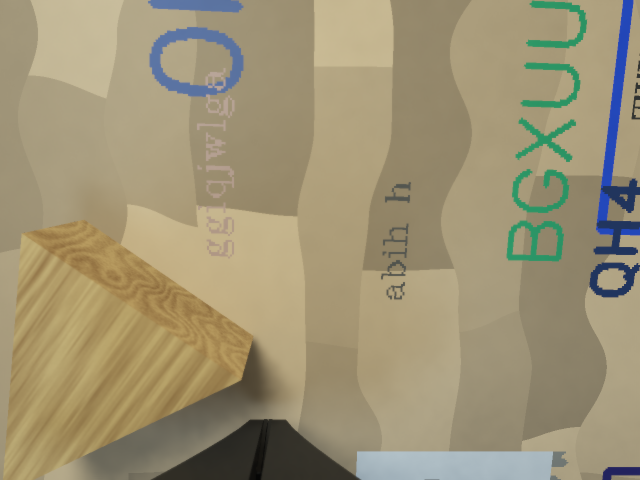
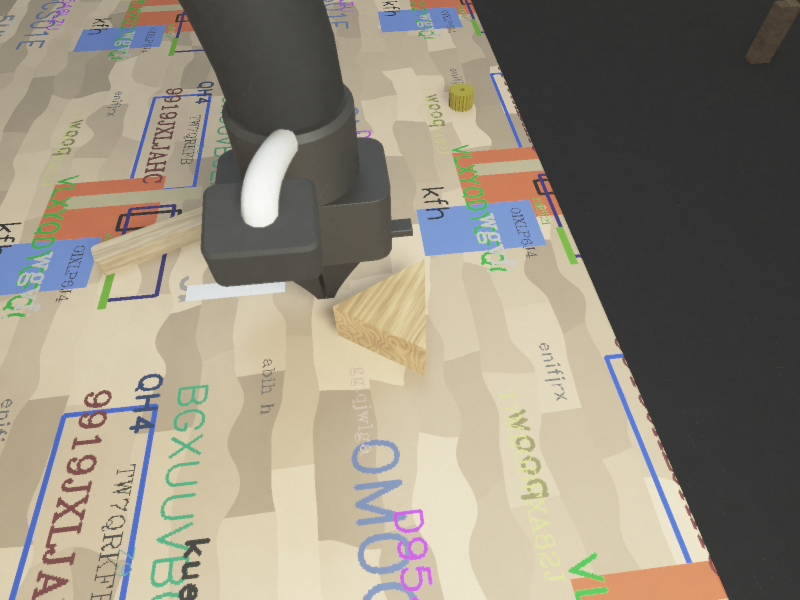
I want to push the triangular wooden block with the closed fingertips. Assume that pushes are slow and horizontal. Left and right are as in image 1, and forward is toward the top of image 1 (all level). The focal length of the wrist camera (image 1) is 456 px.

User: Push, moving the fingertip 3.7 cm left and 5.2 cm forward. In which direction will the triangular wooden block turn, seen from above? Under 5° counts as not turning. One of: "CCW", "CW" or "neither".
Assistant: CCW
